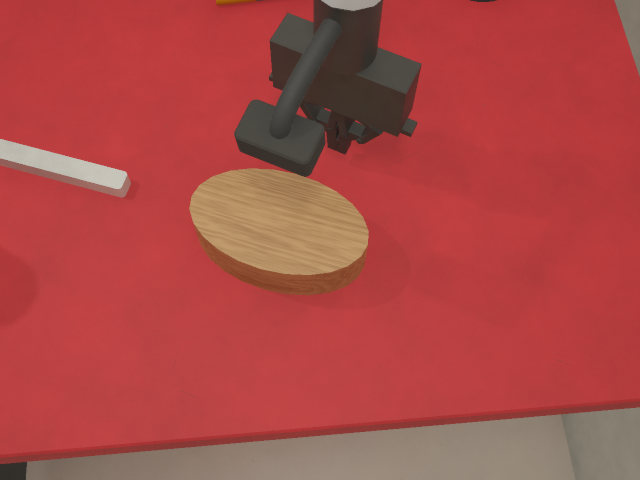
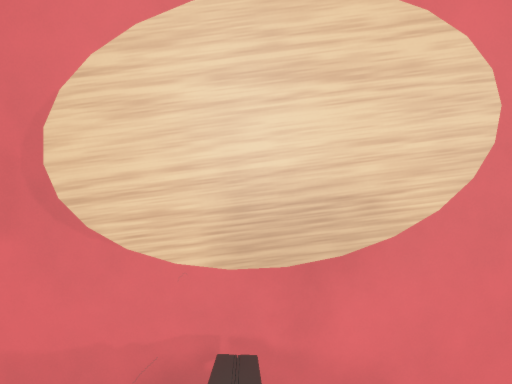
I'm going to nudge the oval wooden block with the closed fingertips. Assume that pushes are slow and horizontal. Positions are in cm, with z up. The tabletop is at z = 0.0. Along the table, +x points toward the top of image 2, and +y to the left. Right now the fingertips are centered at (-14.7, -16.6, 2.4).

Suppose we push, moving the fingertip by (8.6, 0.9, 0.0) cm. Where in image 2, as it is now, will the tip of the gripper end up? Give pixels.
(213, 162)

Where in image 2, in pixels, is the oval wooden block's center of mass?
(267, 137)

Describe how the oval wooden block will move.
It slides, and turns clockwise by about 15° (seen from above).
